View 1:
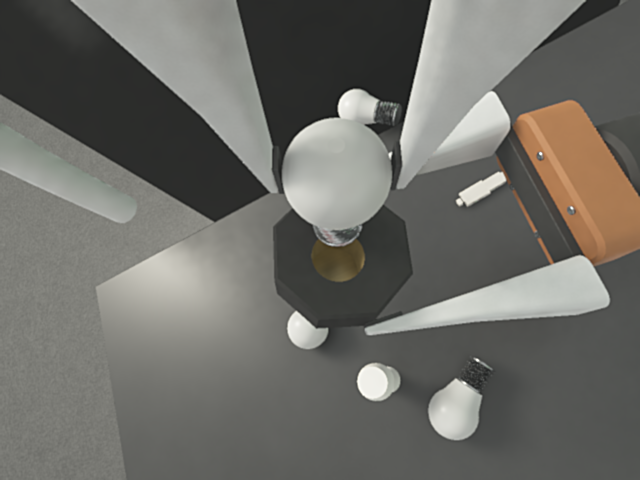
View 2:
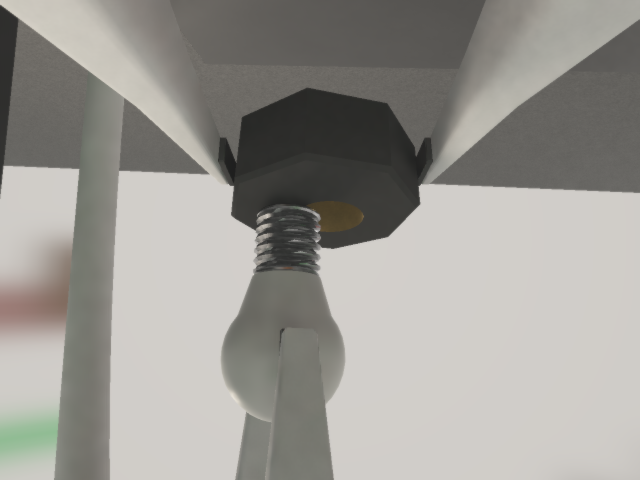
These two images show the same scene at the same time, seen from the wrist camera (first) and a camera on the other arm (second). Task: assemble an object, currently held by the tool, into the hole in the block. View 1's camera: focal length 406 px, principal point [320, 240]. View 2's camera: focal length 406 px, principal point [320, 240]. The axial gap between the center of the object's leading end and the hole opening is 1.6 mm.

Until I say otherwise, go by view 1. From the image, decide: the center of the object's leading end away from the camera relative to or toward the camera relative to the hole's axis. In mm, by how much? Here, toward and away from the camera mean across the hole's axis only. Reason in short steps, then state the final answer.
View 1: leading end at [337, 224], hole at [338, 255]
View 2: leading end at [288, 215], hole at [329, 217]
Let g be the gap along the axis, d the offset away from view 1's camera, and s the offset to the right in view 1
s ≈ -4.4 mm
In view 1 it looks 15.9 mm out along the axis: 0.34 g + 0.94 d + 0.03 s = 15.9
In view 2 it looks -0.9 mm out along the axis: 0.89 g - 0.25 d - 0.39 s = -0.9
Solving: g = 1.7 mm, d = 16.4 mm
Answer: Away, 16.4 mm
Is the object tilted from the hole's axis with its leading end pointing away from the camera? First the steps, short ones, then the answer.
Leading end at [337, 224]
50 mm back along its center line: [336, 179]
If it were straight, that would be at [347, 175]
The difference has a component of 6.0 px toward the camera
At about 2.11 px/mm, that's 6.0 / 2.11 = 2.8 mm
Its rear end leans asin(2.8 / 50) = 3° that way, so its leading end points away from the camera
Answer: Yes
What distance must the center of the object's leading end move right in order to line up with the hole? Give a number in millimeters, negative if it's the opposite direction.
+4.4
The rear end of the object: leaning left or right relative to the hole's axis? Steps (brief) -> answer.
Leading end at [337, 224]
50 mm back along its center line: [336, 179]
If it were straight, that would be at [347, 175]
The difference has a component of 9.7 px left
At about 2.42 px/mm, that's 9.7 / 2.42 = 4.0 mm
Its rear end leans asin(4.0 / 50) = 5° that way, so its leading end points right
Answer: Left
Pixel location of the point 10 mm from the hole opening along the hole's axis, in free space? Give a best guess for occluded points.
[339, 249]
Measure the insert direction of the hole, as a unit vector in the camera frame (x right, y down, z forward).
[-0.05, 0.36, 0.93]
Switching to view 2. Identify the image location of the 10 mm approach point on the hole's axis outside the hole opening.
[329, 239]
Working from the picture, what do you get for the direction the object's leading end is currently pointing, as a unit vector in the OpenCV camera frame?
[0.01, -0.95, 0.32]
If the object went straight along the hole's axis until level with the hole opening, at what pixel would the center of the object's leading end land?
[289, 211]
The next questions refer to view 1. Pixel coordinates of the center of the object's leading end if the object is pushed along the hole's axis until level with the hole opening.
[336, 225]
